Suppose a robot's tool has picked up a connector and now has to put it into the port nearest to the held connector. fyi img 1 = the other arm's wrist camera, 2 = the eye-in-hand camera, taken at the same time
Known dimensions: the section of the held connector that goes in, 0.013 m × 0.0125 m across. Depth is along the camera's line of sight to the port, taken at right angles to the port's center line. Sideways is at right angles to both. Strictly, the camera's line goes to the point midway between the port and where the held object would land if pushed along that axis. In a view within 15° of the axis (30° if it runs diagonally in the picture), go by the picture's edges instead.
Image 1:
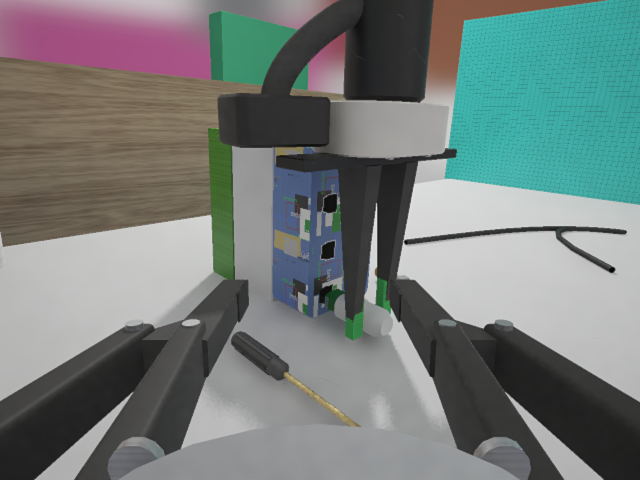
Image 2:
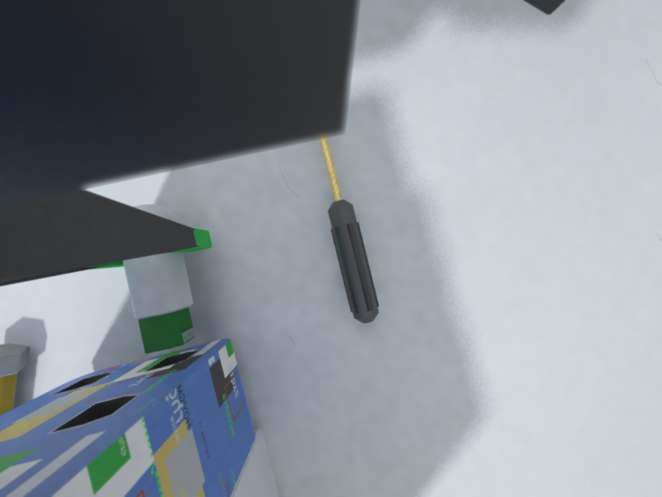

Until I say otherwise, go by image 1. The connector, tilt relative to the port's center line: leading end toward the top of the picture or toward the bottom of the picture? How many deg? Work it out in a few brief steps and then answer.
Leading end at (331, 298)
50 mm back along its center line: (384, 325)
If it were straight, that would be at (386, 324)
The difference has a component of 1.6 px toward the bottom of the picture
At about 1.58 px/mm, that's 1.6 / 1.58 = 1.0 mm
Its back end leans asin(1.0 / 50) = 1° that way, so its leading end points toward the top of the picture
So: Up, 1°

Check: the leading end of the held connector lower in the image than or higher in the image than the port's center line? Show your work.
Leading end at (331, 298), port at (325, 294)
Gap along the axis ≈ 5.4 mm
Pushed straight in, it lands at (325, 296)
Its miss has a component of 1.5 px toward the bottom of the picture
Scale that way ≈ 1.37 px/mm
Offset = 1.5 / 1.37 = 1.1 mm
So: Lower

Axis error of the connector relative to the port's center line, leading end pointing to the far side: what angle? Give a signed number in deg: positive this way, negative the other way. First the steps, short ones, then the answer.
Leading end at (331, 298)
50 mm back along its center line: (384, 325)
If it were straight, that would be at (386, 324)
The difference has a component of 1.5 px to the near side
At about 0.8 px/mm, that's 1.5 / 0.8 = 1.9 mm
Its back end leans asin(1.9 / 50) = 2° that way, so its leading end points to the far side
So: 2

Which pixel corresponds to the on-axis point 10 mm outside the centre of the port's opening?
(335, 299)

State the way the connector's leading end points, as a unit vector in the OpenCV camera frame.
[-0.66, -0.23, 0.71]

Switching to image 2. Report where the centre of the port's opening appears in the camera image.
(174, 359)

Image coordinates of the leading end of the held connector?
(172, 344)

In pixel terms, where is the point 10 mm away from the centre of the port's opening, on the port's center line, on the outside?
(167, 333)

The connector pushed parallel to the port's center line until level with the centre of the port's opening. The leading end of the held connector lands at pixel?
(176, 358)
